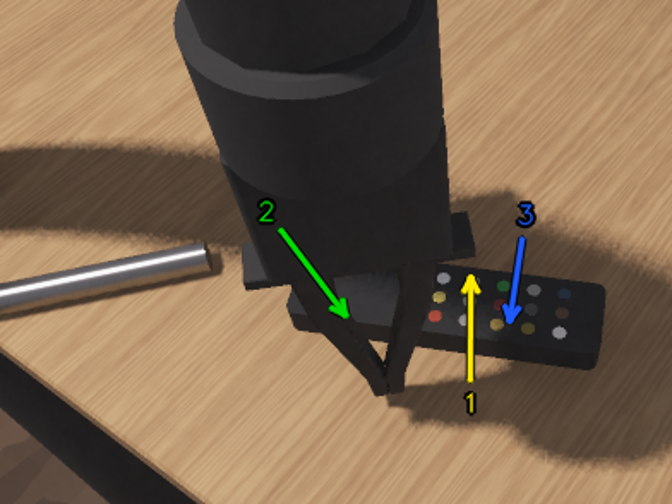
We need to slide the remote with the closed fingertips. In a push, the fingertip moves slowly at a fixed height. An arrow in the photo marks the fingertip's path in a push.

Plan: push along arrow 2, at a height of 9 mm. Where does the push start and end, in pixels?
From [280, 230] to [345, 315]

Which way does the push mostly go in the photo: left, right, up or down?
down

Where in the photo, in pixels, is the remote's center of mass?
[447, 307]

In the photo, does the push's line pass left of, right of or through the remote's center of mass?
Left of it

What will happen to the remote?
It slides, and turns counterclockwise by about 15° (seen from above).
